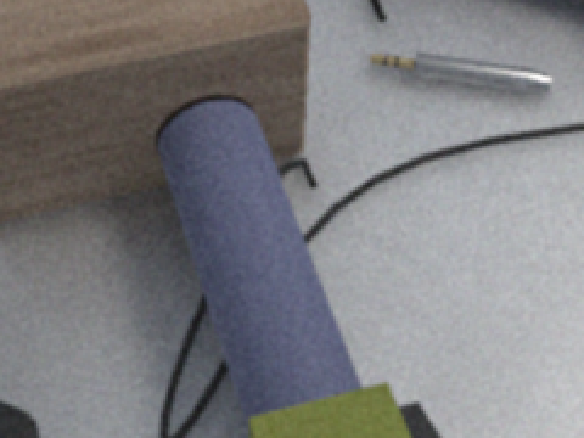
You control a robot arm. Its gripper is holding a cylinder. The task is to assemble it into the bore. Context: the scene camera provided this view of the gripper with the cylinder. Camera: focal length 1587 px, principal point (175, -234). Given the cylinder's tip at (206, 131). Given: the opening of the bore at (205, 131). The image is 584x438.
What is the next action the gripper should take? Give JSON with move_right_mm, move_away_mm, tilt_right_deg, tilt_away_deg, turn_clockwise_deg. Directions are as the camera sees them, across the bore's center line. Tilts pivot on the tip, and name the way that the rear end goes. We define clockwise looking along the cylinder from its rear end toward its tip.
{"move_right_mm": -0.3, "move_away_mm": -0.1, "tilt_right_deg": 0, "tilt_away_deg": 0, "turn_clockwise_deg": 0}
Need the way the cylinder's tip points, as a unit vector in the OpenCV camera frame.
[-0.26, -0.59, 0.76]
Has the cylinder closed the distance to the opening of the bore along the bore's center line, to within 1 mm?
yes
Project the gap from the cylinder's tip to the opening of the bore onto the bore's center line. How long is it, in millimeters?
0.2 mm
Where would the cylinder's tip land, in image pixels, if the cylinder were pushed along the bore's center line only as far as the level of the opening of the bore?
(206, 131)
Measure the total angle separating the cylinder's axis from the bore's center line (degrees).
0 degrees
